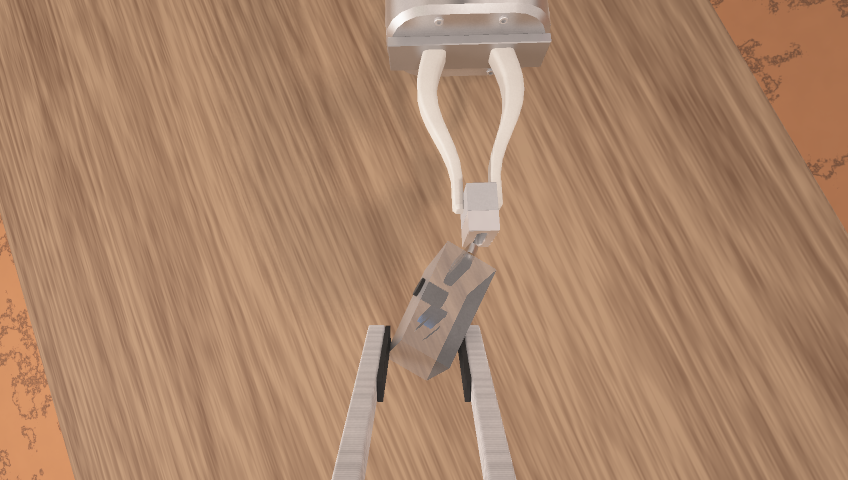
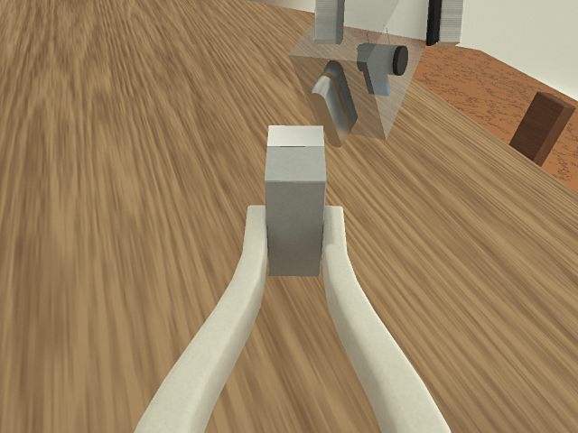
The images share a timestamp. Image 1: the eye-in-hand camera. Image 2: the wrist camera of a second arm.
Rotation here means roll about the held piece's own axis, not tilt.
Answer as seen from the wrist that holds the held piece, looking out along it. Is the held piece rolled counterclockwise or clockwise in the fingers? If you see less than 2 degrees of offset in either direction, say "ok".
clockwise
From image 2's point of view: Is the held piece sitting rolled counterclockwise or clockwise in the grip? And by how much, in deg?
20 degrees counterclockwise
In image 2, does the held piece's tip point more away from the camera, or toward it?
toward
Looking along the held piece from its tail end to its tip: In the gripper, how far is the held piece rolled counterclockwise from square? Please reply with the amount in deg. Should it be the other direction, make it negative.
-20
